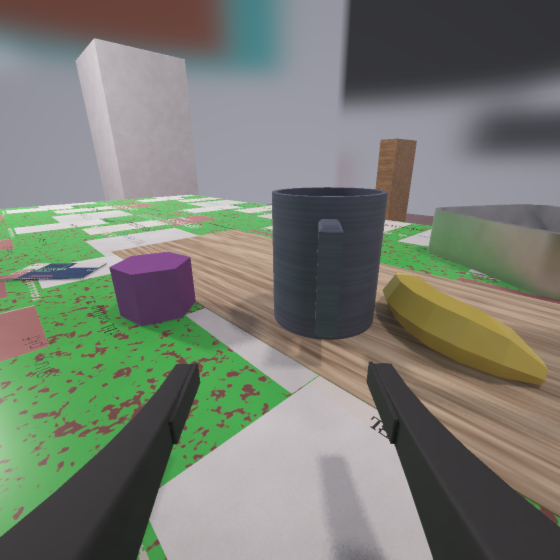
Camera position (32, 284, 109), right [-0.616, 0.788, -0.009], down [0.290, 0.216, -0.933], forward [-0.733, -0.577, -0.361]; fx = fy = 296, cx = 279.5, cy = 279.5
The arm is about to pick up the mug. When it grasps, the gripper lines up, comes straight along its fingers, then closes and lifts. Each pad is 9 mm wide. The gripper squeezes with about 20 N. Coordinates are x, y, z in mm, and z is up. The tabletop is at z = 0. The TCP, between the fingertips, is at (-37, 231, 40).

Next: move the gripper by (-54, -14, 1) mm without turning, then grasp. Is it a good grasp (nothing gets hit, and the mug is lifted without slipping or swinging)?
No.
